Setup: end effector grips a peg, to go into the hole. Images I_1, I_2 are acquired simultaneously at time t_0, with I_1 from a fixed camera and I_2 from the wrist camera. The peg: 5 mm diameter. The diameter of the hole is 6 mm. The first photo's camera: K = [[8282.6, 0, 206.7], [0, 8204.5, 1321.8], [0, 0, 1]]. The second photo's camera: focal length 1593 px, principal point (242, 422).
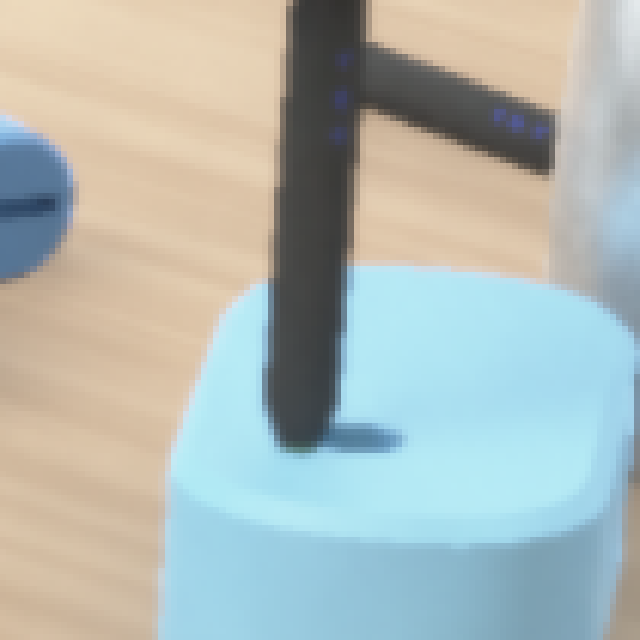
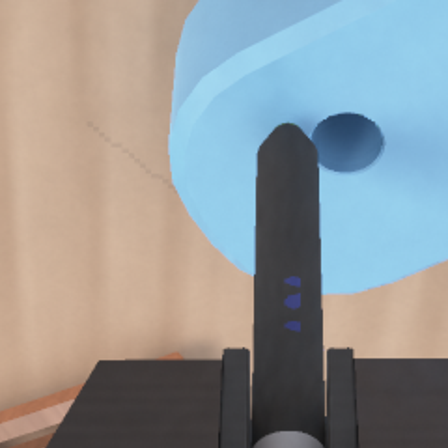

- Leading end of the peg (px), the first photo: (297, 448)
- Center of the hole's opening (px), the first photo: (355, 437)
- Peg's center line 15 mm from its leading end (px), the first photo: (313, 219)
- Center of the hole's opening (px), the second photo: (346, 144)
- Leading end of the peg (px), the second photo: (287, 135)
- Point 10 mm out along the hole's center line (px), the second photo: (349, 220)
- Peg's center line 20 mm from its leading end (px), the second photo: (288, 296)
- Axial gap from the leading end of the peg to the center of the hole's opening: 0.2 mm
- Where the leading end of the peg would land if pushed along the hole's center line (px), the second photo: (287, 134)
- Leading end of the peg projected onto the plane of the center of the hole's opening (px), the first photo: (297, 450)
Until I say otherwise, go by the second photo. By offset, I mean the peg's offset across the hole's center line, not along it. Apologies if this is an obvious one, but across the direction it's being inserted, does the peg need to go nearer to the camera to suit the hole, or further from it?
further
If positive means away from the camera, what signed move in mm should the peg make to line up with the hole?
+1.2 mm
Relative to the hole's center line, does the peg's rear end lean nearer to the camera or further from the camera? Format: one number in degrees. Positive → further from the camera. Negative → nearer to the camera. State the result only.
0
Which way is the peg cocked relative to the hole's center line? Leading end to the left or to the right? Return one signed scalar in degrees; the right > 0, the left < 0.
0
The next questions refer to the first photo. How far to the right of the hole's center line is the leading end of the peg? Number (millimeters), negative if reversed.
-3.6
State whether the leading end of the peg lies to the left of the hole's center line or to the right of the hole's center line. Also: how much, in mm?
3.6 mm left
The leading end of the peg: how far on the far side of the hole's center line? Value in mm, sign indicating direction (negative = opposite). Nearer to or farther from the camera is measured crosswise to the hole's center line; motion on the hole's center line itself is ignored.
-3.5
